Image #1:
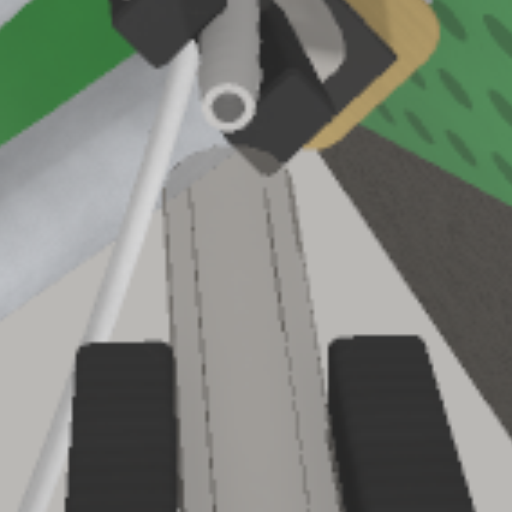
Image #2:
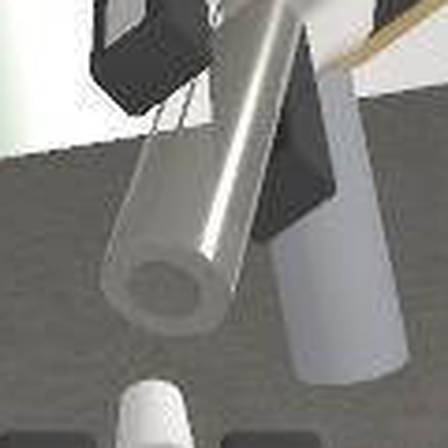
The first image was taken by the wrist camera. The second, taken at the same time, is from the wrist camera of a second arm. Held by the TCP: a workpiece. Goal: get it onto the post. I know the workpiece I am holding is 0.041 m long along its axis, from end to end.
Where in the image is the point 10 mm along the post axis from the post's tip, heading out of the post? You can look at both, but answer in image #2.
(146, 316)
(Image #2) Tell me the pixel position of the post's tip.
(151, 403)
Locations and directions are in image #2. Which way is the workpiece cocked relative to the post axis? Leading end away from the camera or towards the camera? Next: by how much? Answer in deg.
Away, 6°
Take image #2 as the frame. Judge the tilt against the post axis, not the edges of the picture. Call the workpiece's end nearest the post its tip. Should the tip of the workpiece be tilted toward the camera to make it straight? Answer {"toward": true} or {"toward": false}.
{"toward": true}
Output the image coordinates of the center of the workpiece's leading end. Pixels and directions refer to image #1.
(227, 191)
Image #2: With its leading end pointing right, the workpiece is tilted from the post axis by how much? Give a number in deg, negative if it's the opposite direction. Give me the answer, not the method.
-16
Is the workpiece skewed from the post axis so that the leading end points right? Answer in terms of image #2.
No
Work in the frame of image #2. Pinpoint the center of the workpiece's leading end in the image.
(164, 290)
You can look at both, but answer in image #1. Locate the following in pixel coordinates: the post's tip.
(228, 107)
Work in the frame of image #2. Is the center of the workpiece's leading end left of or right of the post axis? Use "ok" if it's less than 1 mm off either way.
Right
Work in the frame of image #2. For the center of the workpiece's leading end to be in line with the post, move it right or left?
Left
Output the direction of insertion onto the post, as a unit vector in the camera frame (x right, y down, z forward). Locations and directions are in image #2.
[0.00, 0.46, -0.89]
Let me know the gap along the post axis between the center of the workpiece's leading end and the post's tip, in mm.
11.7 mm
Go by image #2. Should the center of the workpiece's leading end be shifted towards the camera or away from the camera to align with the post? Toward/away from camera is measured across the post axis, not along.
Away
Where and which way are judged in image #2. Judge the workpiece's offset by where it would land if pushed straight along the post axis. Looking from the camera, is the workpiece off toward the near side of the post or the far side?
Near side
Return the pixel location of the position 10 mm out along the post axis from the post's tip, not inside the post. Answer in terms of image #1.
(227, 160)
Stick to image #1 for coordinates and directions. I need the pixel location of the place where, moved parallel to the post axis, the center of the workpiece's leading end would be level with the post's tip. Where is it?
(229, 127)
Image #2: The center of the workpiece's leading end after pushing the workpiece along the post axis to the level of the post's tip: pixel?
(171, 390)
